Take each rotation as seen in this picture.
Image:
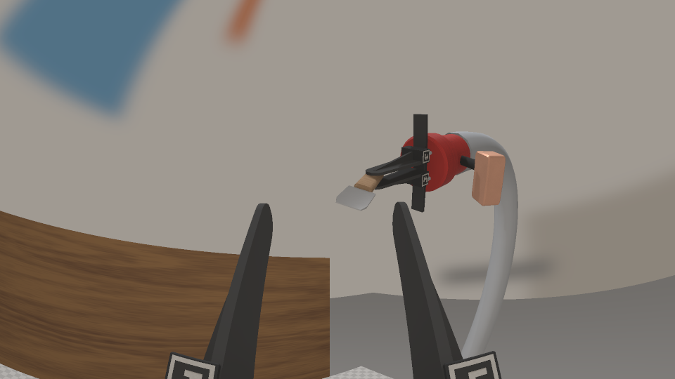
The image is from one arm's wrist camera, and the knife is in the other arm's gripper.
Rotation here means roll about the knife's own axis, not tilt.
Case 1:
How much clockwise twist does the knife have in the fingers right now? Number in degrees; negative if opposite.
13.7
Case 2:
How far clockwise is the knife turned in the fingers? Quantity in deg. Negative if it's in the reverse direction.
13.7
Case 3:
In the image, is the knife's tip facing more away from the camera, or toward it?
toward
